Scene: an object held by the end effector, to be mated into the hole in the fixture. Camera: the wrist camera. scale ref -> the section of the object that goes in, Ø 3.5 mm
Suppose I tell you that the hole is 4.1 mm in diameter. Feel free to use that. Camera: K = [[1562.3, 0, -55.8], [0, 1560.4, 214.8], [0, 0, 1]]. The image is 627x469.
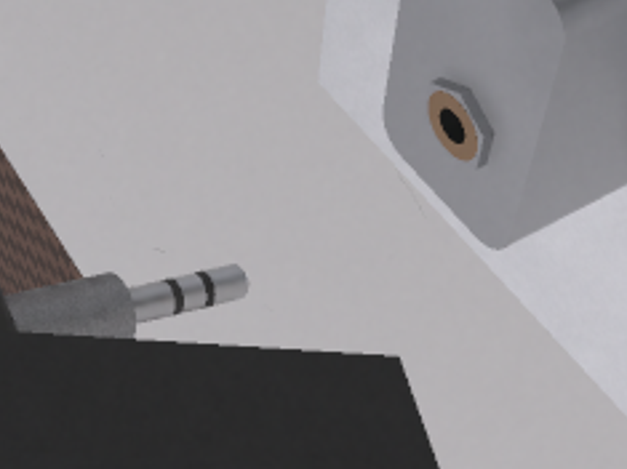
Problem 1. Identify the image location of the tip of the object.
[241, 280]
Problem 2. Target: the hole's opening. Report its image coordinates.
[452, 125]
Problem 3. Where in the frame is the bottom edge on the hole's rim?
[462, 143]
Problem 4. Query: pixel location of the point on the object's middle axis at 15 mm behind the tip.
[106, 312]
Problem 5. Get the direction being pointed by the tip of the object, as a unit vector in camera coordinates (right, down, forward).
[0.91, -0.18, 0.38]
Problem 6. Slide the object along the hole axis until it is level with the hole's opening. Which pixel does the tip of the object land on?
[492, 154]
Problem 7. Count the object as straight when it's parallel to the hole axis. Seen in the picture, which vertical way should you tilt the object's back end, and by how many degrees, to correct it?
Down, 12°
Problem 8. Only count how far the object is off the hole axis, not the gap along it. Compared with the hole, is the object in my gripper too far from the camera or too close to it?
It's too close to the camera.
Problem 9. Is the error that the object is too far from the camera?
No
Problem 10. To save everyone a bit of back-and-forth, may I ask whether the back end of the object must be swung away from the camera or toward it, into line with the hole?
Away
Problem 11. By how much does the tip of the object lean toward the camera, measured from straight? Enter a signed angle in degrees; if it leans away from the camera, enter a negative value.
-14°
